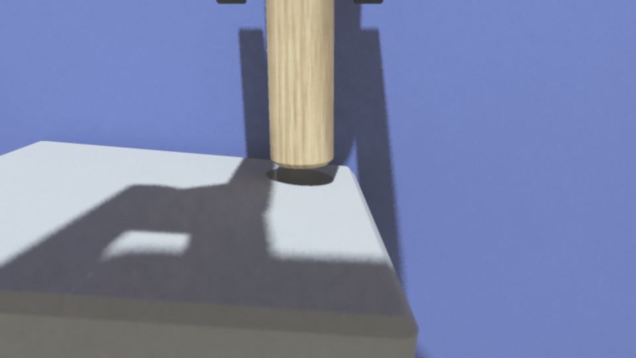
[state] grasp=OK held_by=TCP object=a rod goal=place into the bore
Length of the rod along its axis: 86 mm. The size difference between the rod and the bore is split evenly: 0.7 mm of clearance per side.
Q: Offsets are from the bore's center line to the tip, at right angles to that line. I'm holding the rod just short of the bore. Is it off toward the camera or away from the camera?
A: It's off toward the camera.
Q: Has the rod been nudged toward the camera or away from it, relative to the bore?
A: Toward it
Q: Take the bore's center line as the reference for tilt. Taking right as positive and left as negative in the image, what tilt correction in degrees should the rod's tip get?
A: -6°
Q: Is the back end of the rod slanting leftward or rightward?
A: It slants leftward.
